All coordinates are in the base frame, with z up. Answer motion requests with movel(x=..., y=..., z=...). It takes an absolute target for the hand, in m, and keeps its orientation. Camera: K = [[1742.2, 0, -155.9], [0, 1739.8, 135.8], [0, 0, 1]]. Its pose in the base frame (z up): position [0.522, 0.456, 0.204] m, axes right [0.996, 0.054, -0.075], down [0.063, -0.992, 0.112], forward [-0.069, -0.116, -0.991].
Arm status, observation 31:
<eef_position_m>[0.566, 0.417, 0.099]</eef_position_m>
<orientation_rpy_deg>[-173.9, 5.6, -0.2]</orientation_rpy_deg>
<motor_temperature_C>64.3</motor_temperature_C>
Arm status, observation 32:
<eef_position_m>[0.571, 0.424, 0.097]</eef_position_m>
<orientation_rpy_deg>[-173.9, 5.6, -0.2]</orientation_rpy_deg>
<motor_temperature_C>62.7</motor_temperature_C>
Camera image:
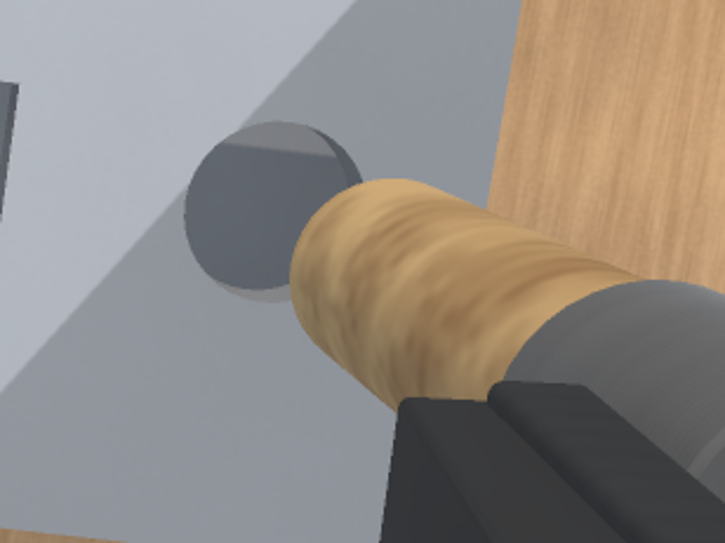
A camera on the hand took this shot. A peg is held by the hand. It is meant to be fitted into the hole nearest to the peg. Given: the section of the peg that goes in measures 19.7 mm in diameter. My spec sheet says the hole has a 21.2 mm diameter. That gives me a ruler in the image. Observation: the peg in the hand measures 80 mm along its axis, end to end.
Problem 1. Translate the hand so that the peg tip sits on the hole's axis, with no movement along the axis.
movel(x=0.567, y=0.425, z=0.097)
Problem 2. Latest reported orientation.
[-173.9, 5.6, -0.2]
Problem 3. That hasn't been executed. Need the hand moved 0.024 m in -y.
movel(x=0.571, y=0.400, z=0.097)
